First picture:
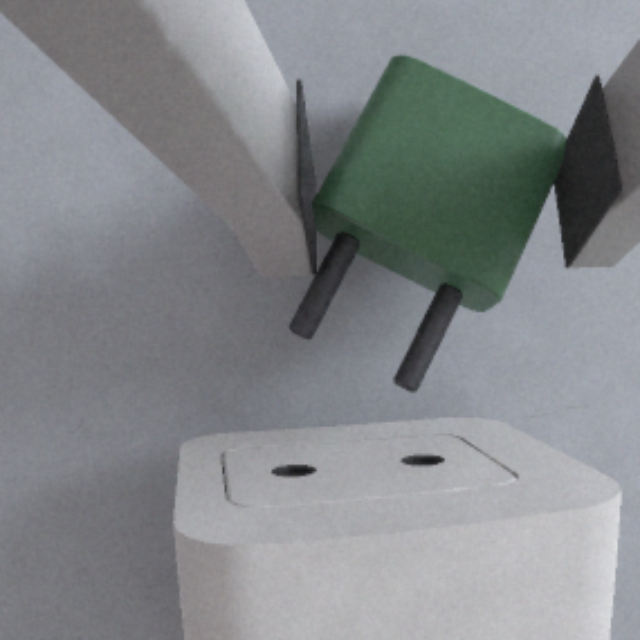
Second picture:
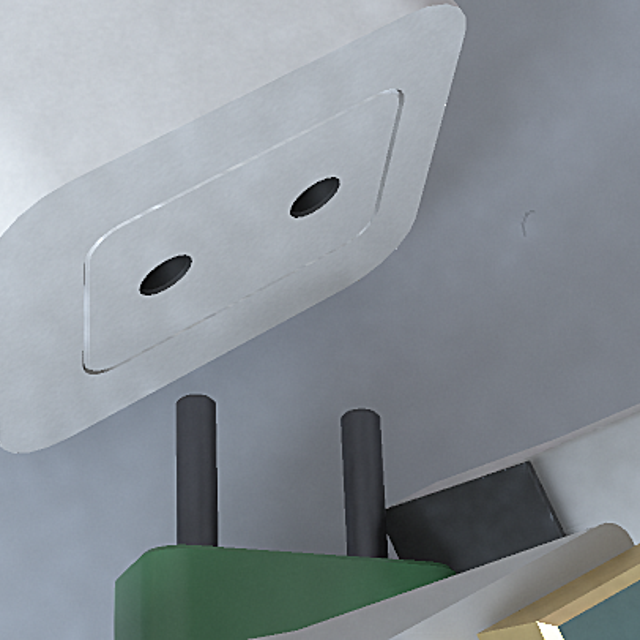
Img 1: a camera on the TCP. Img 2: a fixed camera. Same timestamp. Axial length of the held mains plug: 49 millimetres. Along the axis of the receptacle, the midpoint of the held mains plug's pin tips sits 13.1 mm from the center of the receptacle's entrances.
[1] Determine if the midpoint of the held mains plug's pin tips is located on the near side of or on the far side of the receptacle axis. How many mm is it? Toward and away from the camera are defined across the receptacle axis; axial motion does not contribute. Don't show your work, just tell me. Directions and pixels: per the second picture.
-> far side, 14.0 mm
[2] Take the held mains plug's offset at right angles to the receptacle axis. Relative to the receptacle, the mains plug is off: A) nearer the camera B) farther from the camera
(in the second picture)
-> B
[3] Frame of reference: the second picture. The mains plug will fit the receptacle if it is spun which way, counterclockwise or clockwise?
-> counterclockwise
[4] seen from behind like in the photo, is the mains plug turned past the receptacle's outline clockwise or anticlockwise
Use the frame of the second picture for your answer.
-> clockwise
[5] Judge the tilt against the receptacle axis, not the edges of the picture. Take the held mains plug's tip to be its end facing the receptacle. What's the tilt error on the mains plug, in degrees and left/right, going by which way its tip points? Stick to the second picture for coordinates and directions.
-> 31° right
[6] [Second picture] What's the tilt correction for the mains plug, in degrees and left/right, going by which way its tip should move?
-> 31° left
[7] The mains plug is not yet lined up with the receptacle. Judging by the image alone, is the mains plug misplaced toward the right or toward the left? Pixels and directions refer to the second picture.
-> Toward the left
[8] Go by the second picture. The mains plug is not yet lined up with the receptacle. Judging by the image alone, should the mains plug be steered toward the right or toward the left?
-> Toward the right
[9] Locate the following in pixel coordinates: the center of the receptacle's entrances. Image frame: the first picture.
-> (359, 465)
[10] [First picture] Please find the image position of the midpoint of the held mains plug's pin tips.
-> (351, 361)
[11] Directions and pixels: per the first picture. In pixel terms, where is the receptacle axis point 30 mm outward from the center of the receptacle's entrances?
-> (353, 256)
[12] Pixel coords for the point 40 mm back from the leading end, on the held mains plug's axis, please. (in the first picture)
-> (454, 154)
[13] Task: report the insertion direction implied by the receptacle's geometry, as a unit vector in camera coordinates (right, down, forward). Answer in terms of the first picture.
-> [0.04, 1.00, 0.05]
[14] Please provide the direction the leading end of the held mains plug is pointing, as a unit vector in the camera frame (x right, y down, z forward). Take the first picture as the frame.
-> [-0.46, 0.88, -0.15]
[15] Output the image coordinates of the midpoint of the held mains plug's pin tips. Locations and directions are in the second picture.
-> (278, 406)
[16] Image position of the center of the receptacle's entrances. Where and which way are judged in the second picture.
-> (241, 235)
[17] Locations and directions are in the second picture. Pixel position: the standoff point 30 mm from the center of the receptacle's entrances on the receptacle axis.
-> (403, 461)
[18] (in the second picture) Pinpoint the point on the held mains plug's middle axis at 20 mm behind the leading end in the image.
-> (284, 589)
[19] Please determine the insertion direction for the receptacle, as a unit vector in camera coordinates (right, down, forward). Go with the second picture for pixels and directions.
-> [-0.52, -0.71, 0.48]
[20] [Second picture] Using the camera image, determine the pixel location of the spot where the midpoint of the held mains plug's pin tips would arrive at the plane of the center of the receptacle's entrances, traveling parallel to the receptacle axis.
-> (215, 314)
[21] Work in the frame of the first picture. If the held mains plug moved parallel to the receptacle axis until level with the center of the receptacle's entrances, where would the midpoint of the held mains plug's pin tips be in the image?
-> (353, 440)
